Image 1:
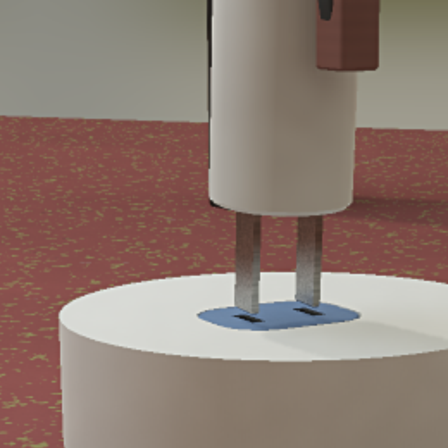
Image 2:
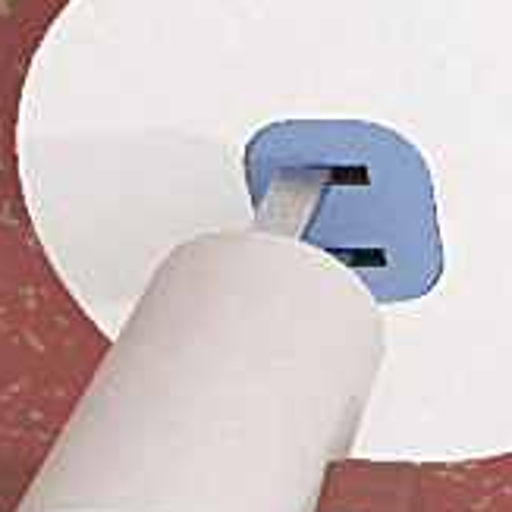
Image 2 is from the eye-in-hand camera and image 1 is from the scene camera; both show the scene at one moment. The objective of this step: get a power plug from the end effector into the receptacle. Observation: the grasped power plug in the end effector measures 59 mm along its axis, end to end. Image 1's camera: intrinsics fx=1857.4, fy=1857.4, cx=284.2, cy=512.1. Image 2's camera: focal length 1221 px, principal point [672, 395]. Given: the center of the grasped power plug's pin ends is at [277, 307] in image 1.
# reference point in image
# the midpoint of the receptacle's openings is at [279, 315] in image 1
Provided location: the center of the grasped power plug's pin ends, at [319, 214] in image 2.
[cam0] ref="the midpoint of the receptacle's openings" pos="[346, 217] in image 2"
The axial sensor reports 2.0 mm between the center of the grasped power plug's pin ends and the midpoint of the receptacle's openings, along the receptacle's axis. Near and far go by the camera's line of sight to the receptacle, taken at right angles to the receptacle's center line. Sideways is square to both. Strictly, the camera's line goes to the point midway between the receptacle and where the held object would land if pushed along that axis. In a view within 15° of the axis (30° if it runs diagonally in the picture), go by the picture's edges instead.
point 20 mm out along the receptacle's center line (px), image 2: [313, 322]
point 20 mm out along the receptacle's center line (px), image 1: [279, 204]
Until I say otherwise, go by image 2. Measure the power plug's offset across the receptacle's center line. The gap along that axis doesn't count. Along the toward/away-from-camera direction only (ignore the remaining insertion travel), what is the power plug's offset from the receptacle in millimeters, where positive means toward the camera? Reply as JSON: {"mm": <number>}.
{"mm": 0.7}
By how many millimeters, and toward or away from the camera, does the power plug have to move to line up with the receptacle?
0.7 mm away from the camera.
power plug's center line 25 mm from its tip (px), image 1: [281, 168]
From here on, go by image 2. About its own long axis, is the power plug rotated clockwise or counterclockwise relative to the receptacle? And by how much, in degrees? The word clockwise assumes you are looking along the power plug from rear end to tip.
0°
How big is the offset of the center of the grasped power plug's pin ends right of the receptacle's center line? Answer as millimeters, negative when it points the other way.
-3.3
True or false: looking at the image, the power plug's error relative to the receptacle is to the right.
False
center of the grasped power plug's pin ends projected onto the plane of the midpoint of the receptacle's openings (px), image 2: [322, 204]
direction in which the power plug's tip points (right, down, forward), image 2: [0.06, -0.70, 0.71]
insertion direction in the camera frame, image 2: [0.00, -0.70, 0.71]
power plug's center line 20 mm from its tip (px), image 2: [271, 320]
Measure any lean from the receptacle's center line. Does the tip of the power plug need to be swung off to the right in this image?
No.
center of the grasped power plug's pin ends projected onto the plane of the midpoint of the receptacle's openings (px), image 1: [277, 318]
